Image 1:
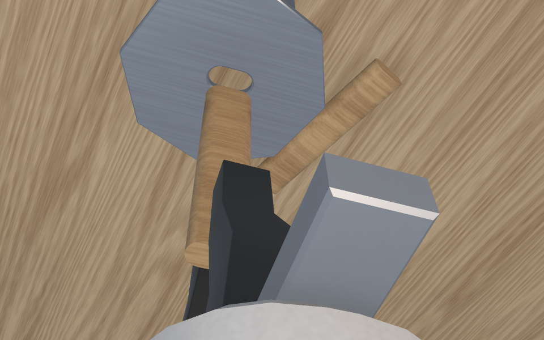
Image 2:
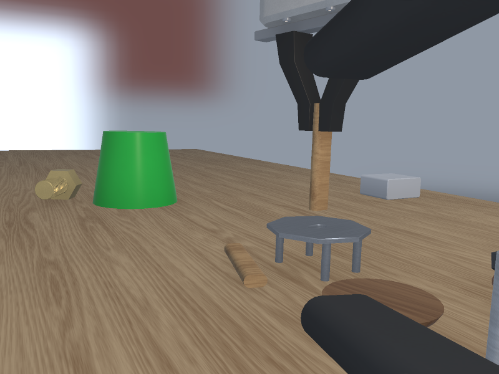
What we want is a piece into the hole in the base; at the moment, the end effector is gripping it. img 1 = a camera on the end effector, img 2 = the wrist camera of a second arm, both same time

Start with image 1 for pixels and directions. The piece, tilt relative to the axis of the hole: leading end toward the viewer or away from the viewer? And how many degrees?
0 degrees
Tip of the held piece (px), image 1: [228, 99]
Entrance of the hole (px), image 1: [230, 81]
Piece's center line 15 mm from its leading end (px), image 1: [226, 128]
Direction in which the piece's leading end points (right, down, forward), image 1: [-0.02, -0.60, 0.80]
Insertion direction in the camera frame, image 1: [-0.02, -0.60, 0.80]
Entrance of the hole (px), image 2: [317, 226]
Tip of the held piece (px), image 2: [318, 209]
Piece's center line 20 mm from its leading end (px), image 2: [320, 176]
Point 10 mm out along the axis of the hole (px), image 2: [318, 210]
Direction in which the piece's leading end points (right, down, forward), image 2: [-0.03, 0.99, 0.15]
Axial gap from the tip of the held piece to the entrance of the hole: 10.7 mm
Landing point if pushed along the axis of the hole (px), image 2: [317, 226]
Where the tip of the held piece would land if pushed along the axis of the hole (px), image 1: [229, 80]
